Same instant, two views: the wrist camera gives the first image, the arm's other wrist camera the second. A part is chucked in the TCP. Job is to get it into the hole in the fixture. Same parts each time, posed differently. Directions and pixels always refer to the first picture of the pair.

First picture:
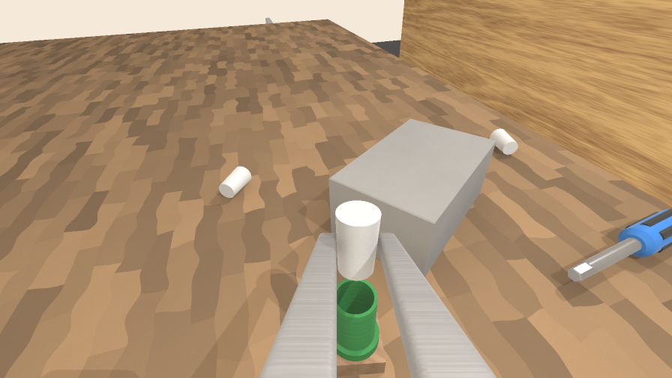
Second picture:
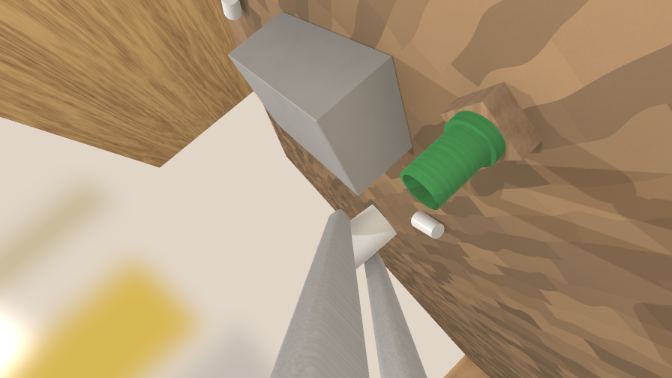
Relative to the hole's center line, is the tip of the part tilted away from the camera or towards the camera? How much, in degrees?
Towards, 6.6 degrees

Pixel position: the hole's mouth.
(354, 296)

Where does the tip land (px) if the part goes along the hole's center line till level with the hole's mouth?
(355, 292)

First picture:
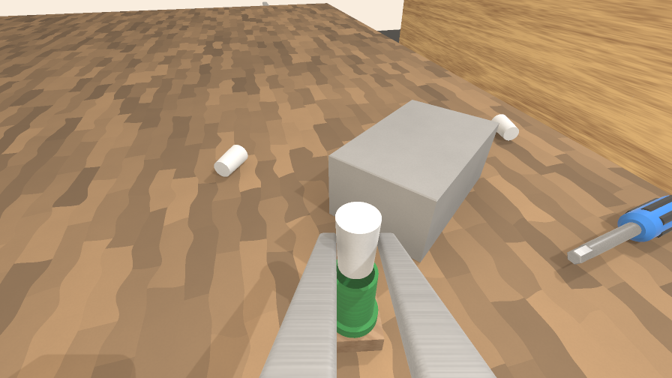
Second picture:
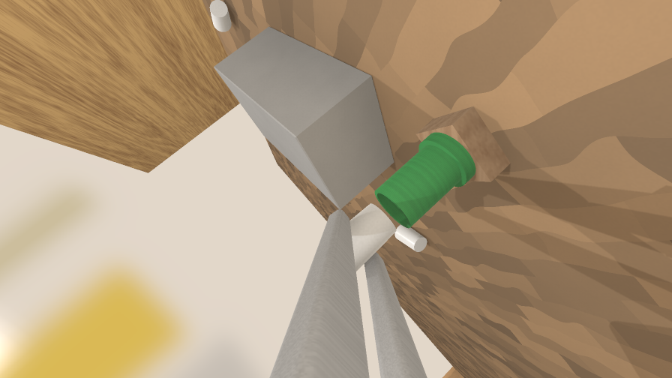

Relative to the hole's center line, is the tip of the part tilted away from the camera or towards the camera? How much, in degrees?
0.0 degrees

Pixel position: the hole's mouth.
(355, 271)

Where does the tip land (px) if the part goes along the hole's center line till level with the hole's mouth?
(355, 271)
